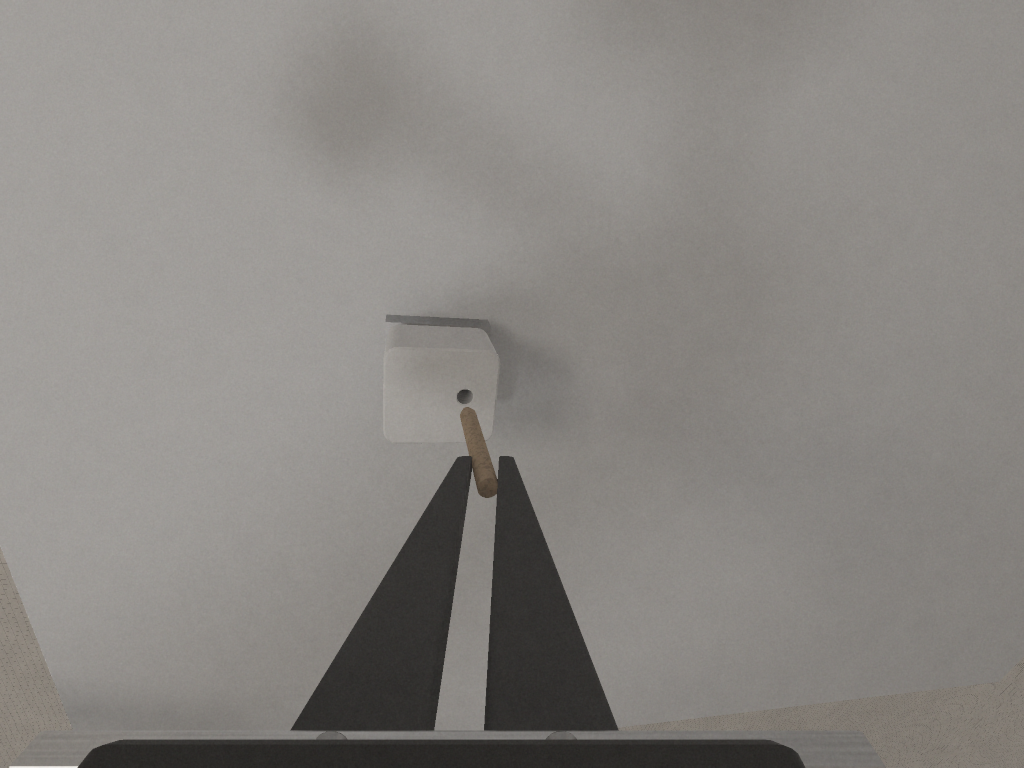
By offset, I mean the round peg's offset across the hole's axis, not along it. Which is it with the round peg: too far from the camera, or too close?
Too close to the camera, 7.3 mm.
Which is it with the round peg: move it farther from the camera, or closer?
Move it farther from the camera, 7.3 mm.
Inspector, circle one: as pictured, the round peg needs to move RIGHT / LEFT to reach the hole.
Right
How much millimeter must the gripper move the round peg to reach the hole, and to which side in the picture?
0.9 mm to the right
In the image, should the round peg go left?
No
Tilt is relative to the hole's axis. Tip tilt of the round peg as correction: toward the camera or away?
As correction, the tip should be tilted 2.4° toward the camera.
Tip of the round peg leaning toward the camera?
No
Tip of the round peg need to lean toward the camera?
Yes
